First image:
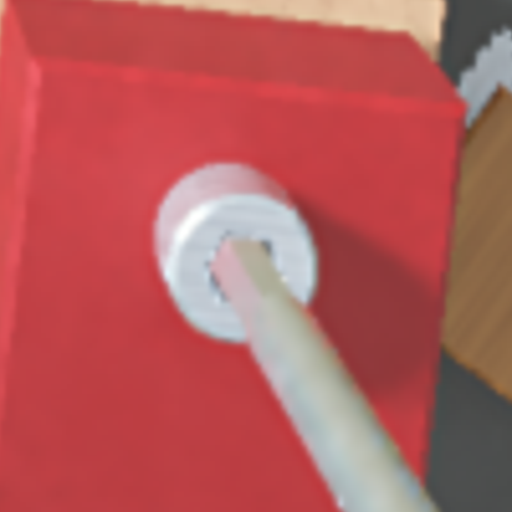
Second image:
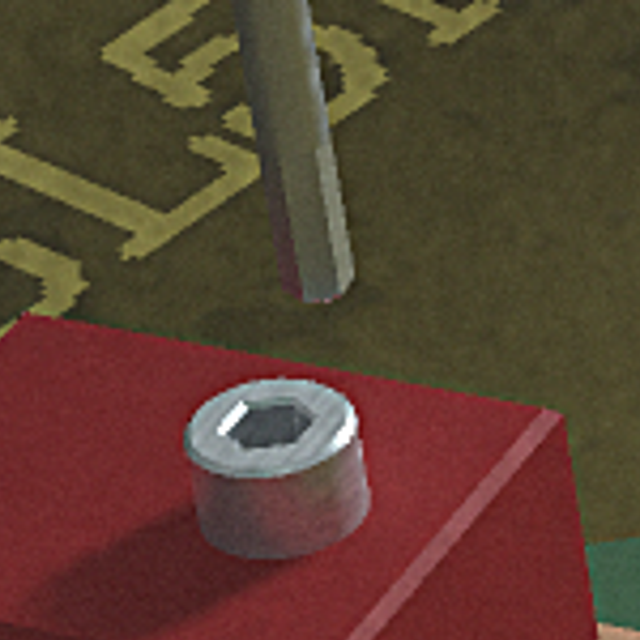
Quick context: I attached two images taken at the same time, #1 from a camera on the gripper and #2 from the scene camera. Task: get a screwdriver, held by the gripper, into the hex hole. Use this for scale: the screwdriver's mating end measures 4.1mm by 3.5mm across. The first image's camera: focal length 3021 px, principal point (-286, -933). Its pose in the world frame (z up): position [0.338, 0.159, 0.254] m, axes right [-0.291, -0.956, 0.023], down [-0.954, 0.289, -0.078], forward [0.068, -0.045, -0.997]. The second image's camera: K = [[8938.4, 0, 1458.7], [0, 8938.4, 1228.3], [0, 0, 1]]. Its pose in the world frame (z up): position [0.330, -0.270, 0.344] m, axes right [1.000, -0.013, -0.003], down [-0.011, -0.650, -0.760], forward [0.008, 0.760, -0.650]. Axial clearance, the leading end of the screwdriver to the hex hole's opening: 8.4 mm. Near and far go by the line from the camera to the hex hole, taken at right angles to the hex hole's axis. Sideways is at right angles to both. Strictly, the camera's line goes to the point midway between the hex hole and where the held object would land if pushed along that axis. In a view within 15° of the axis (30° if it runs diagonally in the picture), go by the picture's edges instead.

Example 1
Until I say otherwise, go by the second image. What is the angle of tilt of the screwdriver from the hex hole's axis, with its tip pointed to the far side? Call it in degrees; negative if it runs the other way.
+2.2
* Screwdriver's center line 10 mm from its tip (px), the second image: (292, 135)
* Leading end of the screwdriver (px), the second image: (318, 285)
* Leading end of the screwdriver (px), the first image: (241, 265)
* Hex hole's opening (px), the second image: (268, 422)
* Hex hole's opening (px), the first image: (244, 271)
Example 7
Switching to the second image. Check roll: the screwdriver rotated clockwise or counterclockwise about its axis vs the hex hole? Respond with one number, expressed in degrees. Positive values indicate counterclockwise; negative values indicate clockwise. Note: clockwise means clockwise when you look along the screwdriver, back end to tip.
+6.7
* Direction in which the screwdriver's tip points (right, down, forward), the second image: [0.06, 0.75, 0.66]
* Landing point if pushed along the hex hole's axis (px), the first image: (216, 214)
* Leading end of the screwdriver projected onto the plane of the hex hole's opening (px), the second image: (340, 411)
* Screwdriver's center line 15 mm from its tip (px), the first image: (299, 362)
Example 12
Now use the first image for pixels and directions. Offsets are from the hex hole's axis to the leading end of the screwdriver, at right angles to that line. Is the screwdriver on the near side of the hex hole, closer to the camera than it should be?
Yes
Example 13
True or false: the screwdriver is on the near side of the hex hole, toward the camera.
True
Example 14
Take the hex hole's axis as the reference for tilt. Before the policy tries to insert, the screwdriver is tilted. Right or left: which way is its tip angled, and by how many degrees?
Left, 2.2 degrees
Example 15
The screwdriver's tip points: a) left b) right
a
